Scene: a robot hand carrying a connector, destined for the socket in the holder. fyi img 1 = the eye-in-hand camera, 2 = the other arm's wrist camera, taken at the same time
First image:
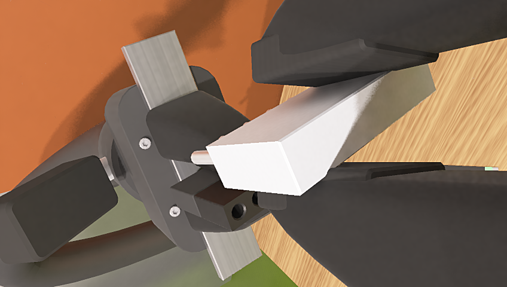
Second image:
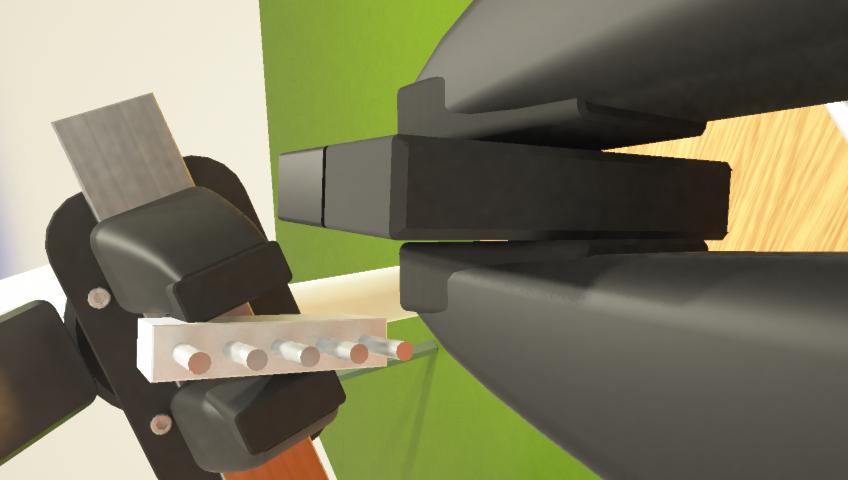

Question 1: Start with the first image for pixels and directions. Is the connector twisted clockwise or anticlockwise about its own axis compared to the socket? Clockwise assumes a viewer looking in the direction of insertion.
Anticlockwise
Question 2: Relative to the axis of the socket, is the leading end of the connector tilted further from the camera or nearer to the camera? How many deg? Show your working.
If it were straight, the connector would be seen about 37° from end-on
It's seen about 33° from end-on
Its back end leans 37 - 33 = 4° nearer to the camera, so its leading end points further from the camera
Answer: Further, 4°
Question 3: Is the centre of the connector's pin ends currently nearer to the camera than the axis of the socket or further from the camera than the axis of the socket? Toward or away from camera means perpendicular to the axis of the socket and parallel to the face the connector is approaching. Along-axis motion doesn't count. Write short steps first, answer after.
The first image: leading end at [247, 128], socket at [277, 185]
The second image: leading end at [310, 356], socket at [420, 192]
Let g be the gap along the axis, d the offset away from the first image's camera, and s the offset downward in the first image
s ≈ -14.5 mm
In the first image it looks -10.4 mm out along the axis: 0.68 g + 0.73 d + 0.06 s = -10.4
In the second image it looks 16.2 mm out along the axis: 0.46 g - 0.75 d + 0.48 s = 16.2
Solving: g = 11.5 mm, d = -23.8 mm
Answer: Nearer
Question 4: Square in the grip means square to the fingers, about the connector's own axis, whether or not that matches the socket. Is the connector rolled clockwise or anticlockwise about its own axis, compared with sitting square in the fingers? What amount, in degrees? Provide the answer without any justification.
Anticlockwise, 25°
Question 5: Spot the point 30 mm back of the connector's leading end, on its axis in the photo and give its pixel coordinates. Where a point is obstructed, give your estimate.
[333, 116]
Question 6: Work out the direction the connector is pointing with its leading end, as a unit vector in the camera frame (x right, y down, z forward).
[-0.56, 0.04, 0.83]
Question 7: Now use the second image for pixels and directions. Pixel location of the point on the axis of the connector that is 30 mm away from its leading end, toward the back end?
[258, 341]
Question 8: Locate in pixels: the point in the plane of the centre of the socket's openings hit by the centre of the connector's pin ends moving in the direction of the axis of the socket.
[337, 376]
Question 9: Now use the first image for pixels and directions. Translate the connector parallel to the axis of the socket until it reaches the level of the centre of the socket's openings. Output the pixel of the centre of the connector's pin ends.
[222, 126]
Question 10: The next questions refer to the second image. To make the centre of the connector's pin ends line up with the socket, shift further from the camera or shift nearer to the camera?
Further
